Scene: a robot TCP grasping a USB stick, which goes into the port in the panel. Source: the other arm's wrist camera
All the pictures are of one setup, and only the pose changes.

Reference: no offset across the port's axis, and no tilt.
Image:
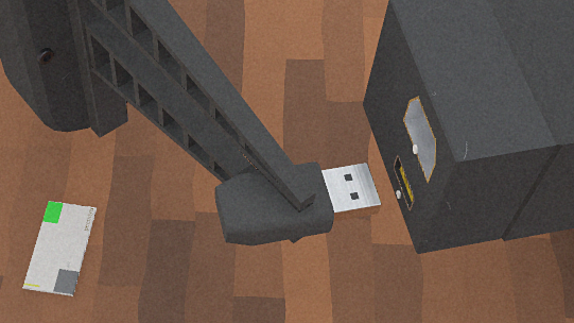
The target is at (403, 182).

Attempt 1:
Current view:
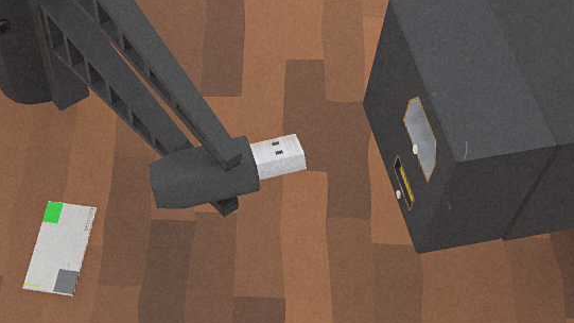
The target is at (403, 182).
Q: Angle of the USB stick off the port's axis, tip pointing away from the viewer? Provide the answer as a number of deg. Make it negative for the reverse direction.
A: -7

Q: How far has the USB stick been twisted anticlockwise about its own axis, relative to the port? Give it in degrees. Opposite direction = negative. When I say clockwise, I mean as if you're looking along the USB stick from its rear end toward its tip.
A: +31

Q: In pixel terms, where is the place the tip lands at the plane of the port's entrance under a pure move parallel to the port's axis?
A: (387, 136)

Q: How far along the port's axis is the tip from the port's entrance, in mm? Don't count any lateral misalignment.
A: 22 mm

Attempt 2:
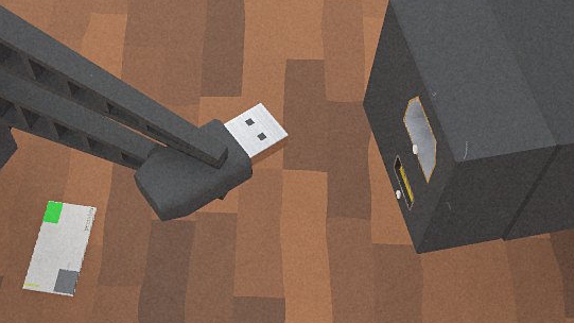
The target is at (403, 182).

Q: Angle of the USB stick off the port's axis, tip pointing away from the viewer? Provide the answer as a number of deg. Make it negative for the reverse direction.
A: +8

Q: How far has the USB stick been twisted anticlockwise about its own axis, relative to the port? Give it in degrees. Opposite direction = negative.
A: 0

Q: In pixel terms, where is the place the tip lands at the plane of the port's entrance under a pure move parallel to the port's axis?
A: (374, 107)

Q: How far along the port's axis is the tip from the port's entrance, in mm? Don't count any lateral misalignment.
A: 26 mm

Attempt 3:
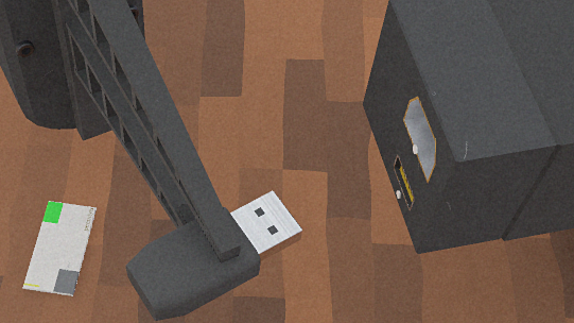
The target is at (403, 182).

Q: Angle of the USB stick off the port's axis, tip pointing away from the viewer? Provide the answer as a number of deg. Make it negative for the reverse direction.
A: +9

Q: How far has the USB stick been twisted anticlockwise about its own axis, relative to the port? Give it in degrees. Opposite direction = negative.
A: 0

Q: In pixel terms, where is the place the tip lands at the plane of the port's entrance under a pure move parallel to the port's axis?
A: (422, 190)

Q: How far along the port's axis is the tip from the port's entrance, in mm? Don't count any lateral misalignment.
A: 32 mm

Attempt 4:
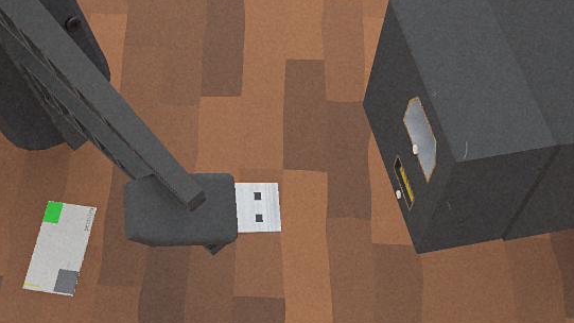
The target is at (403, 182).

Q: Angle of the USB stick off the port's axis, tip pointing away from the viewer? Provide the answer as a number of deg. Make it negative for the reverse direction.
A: +13

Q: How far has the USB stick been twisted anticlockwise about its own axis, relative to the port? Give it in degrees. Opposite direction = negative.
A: -24

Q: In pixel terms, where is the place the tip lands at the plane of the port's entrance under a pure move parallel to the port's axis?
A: (395, 187)

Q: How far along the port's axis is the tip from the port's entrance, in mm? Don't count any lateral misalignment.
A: 30 mm

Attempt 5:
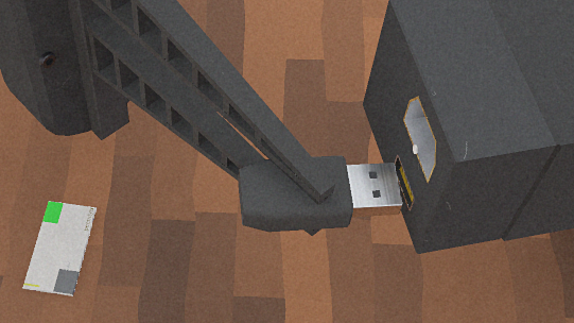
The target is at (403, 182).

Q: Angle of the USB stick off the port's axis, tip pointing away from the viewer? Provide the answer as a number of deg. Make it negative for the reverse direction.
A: -4

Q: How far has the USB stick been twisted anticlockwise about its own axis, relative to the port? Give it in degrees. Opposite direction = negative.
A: 0

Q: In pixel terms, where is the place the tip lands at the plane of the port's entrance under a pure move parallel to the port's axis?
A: (407, 186)

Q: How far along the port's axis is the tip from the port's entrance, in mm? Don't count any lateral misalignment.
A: 3 mm

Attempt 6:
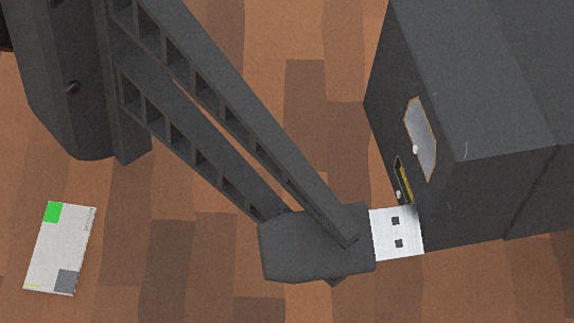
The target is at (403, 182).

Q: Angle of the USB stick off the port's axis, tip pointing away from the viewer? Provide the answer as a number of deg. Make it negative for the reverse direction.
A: -3

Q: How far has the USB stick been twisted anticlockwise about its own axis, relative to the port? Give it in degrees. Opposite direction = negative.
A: -28

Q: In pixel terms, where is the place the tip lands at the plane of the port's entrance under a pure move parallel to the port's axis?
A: (420, 228)

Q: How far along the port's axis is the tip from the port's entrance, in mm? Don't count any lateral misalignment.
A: 0 mm

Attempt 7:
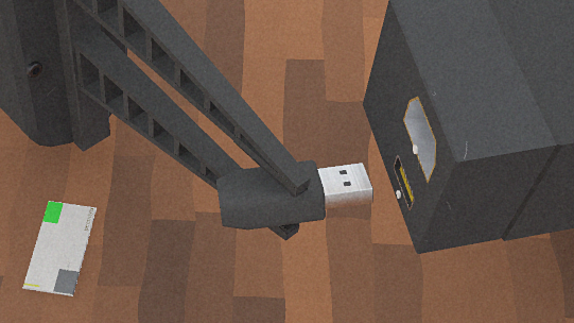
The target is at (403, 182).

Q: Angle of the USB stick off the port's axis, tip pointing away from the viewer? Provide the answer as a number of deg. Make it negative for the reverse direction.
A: -7

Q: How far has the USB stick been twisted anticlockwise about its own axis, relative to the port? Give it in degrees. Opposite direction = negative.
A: +24

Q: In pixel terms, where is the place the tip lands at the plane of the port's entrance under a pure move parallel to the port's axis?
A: (392, 178)

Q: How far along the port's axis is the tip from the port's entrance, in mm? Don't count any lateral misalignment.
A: 6 mm
